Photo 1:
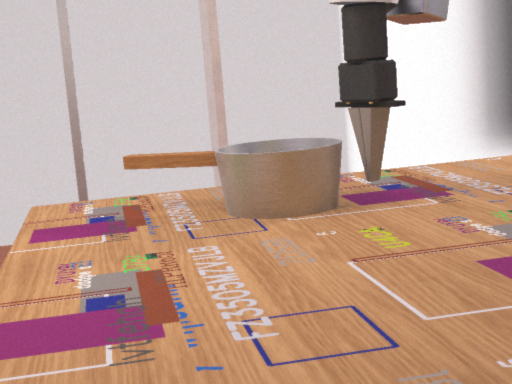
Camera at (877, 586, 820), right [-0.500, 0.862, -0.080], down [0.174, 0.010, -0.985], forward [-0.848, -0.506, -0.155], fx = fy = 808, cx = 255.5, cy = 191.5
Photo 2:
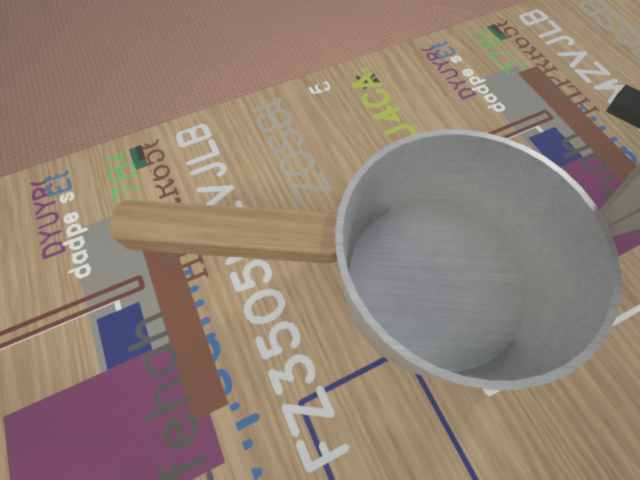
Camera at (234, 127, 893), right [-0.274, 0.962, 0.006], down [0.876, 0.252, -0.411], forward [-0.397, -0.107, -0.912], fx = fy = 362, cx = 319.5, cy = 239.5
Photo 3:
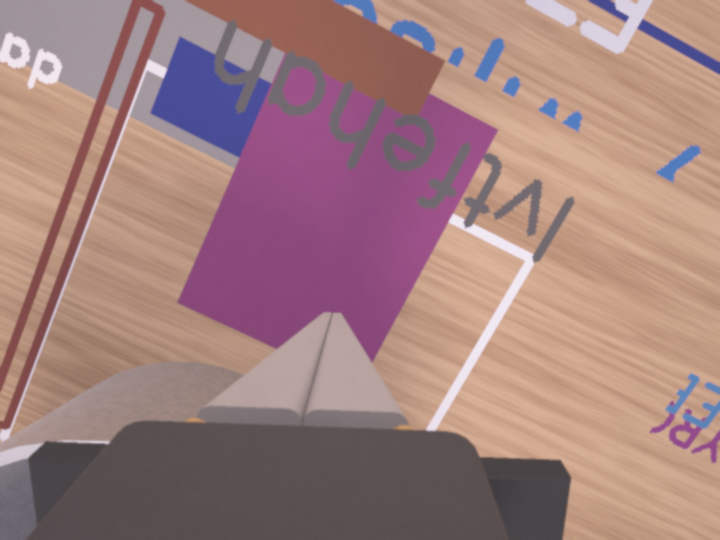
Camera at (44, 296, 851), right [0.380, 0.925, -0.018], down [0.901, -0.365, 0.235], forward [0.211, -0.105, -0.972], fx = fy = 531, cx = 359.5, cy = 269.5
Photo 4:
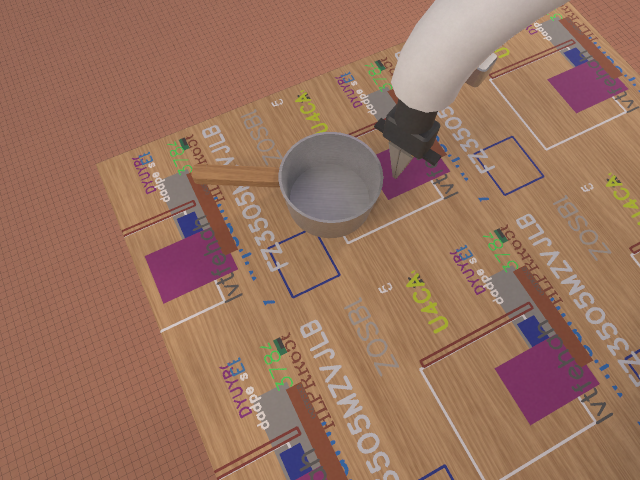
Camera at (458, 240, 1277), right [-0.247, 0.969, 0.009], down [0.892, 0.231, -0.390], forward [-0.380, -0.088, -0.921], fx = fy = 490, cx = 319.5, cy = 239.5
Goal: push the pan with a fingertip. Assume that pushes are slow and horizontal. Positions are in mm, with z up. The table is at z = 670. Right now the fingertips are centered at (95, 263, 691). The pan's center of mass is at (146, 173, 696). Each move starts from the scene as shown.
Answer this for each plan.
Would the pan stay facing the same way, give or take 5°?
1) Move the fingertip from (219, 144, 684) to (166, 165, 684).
Yes
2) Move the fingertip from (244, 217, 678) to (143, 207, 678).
No
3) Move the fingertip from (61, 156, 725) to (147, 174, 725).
Yes
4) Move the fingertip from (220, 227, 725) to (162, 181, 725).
Yes
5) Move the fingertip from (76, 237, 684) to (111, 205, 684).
Yes
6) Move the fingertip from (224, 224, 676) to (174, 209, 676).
No
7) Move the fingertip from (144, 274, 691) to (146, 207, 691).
Yes
